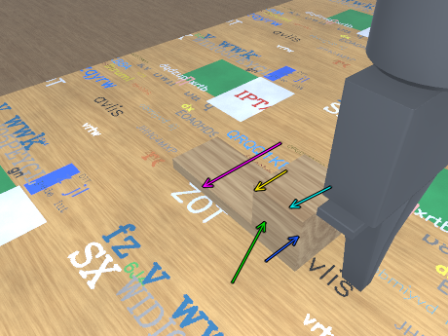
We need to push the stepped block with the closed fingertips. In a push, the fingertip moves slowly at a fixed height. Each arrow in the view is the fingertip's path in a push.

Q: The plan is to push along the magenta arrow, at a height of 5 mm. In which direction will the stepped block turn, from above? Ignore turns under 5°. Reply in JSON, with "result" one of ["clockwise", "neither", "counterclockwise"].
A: {"result": "counterclockwise"}
